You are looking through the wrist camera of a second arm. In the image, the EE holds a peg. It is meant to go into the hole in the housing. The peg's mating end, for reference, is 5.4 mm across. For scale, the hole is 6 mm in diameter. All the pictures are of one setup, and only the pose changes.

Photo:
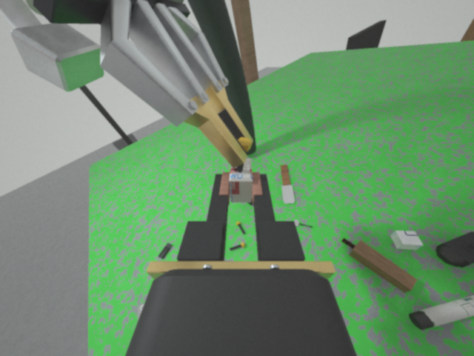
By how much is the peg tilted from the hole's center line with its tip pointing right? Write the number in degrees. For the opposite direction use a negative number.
-7.0
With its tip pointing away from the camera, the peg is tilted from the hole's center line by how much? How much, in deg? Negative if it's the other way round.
4.5
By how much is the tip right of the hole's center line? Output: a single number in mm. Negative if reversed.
2.4
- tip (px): [239, 170]
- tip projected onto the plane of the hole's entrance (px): [239, 171]
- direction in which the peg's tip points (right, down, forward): [-0.12, 0.63, 0.76]

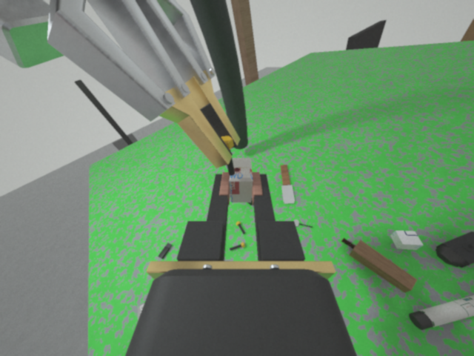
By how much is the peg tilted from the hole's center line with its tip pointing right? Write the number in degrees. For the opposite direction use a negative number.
6.6
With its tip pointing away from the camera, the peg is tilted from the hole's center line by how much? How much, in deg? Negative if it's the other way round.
-2.1
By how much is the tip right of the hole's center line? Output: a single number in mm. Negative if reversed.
-4.5
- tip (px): [231, 173]
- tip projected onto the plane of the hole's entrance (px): [232, 178]
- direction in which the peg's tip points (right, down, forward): [0.12, 0.71, 0.69]

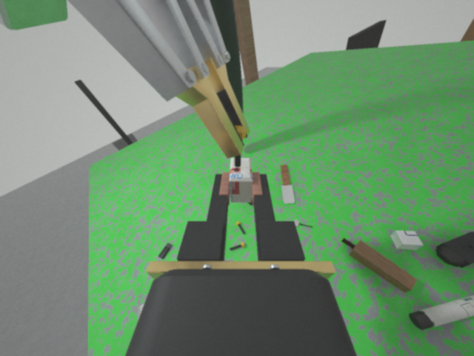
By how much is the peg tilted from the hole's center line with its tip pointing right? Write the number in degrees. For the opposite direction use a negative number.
-1.3
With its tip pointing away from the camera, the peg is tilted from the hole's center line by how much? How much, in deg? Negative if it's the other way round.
0.4
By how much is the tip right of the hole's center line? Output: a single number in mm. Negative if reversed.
0.8
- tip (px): [237, 165]
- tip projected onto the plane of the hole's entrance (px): [237, 176]
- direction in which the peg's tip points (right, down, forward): [-0.02, 0.69, 0.72]

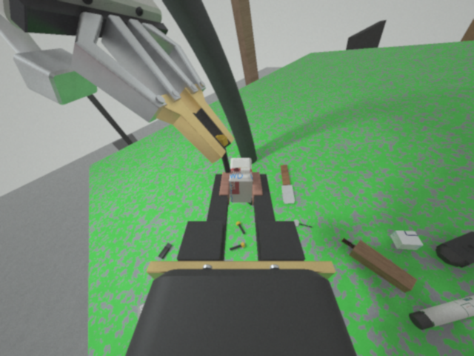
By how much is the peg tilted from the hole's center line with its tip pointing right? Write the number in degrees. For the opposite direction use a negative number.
8.3
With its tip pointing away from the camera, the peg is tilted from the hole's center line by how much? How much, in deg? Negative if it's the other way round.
-9.3
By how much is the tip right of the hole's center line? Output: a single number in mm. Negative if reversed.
-8.0
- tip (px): [228, 171]
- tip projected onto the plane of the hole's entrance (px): [228, 172]
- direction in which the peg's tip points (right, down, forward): [0.16, 0.78, 0.60]

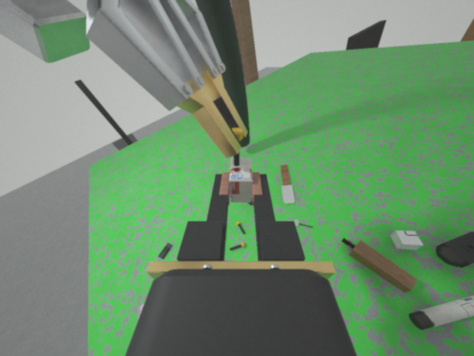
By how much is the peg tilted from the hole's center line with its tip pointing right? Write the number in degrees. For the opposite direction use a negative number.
0.0
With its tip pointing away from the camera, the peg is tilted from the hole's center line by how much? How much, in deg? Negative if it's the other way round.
0.0
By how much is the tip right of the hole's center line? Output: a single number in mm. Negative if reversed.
0.0
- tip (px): [236, 164]
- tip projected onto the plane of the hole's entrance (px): [236, 169]
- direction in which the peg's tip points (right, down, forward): [0.00, 0.69, 0.72]
